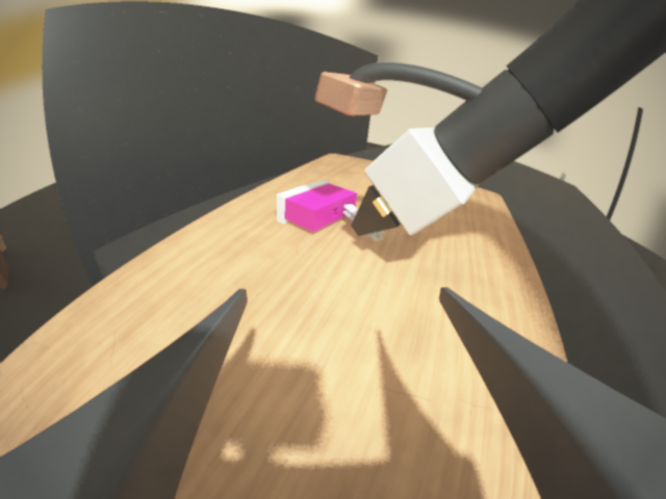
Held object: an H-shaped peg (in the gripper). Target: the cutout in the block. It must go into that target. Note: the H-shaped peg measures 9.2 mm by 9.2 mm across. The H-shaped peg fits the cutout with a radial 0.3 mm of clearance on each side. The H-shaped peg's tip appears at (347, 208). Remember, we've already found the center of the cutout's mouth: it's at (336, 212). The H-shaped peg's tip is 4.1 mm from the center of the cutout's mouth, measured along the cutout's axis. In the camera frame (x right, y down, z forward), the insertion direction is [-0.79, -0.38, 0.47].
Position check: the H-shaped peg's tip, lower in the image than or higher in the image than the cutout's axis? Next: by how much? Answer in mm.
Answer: 8.1 mm higher
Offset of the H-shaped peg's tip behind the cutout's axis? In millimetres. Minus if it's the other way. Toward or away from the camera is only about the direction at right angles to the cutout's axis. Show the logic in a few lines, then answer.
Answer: Leading end at (347, 208), cutout at (336, 212)
Gap along the axis ≈ 4.1 mm
Pushed straight in, it lands at (344, 207)
Its miss has a component of 6.0 px away from the viewer
Scale that way ≈ 0.47 px/mm
Offset = 6.0 / 0.47 = 12.8 mm
Final answer: 12.8
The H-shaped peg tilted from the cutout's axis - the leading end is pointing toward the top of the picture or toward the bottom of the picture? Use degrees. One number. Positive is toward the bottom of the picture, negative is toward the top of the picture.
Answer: -12
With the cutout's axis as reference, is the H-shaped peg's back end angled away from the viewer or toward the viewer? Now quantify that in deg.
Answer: 24° toward
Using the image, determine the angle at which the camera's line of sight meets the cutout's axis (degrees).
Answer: 59
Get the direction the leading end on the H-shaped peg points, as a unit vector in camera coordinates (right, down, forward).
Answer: [-0.44, -0.51, 0.74]
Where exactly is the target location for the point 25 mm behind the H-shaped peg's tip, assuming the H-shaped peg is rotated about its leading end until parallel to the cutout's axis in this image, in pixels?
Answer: (366, 216)
